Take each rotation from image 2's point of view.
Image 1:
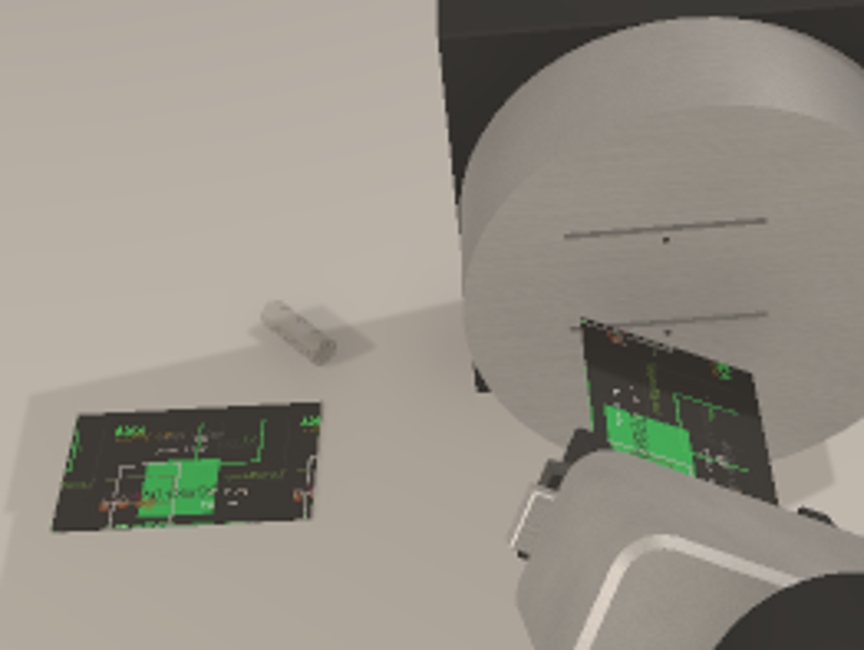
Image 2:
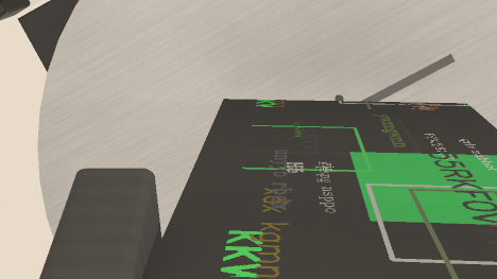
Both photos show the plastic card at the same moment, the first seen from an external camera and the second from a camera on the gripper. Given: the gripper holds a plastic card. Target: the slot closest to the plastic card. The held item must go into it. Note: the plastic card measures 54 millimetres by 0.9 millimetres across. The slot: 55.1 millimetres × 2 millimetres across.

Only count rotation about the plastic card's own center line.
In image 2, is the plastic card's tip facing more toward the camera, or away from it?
away
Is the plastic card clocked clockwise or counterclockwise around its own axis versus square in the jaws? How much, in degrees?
0°
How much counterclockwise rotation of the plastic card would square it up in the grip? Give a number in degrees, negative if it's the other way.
0
